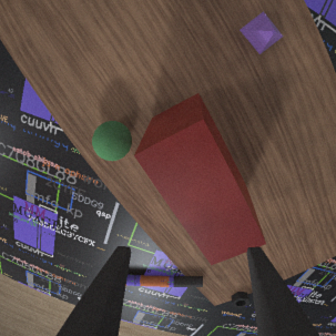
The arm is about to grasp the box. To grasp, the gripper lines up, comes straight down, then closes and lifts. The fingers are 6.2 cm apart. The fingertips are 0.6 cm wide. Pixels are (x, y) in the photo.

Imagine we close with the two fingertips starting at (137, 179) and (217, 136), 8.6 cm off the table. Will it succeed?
Yes.
